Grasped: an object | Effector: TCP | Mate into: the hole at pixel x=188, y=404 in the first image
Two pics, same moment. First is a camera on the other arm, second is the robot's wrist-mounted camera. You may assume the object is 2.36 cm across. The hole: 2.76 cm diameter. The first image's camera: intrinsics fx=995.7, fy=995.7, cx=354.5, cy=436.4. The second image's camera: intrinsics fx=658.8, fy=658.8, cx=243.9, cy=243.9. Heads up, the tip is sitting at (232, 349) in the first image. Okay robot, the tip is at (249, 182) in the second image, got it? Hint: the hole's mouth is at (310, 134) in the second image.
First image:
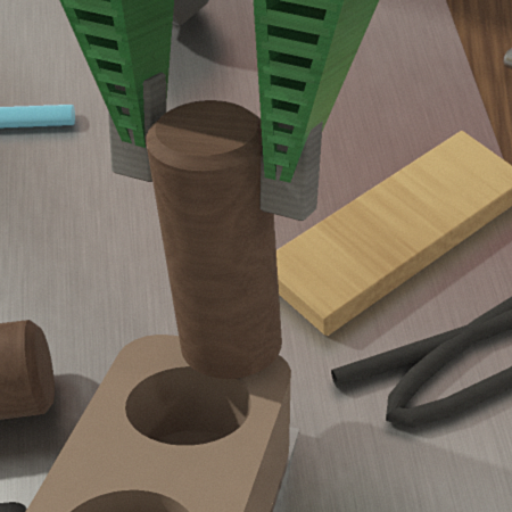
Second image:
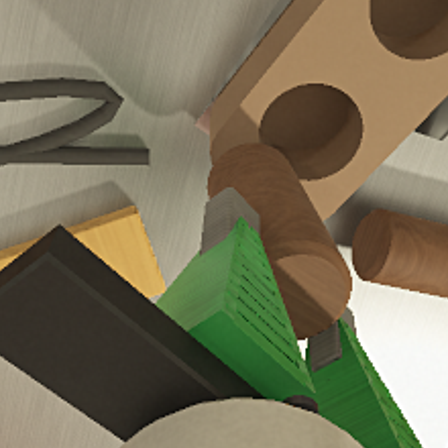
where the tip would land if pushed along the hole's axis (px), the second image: (249, 179)
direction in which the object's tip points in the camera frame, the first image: [-0.01, 0.67, 0.75]
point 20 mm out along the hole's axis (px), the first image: (184, 330)
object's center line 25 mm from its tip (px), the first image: (222, 265)
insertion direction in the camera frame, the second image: [-0.04, -0.55, 0.84]

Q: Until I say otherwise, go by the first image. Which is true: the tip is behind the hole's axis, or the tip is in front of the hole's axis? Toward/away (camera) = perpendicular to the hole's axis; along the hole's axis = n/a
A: behind

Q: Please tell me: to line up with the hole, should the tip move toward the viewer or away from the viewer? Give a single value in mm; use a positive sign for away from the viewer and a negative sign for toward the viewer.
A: -18

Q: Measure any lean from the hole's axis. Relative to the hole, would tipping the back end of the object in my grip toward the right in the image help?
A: Yes
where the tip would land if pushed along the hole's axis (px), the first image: (232, 354)

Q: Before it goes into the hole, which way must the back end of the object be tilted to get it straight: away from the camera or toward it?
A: The back end must be tilted 7° away from the camera.

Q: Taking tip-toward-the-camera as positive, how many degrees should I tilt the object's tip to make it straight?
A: 7 degrees
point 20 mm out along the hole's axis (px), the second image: (321, 168)
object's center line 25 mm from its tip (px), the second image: (266, 222)
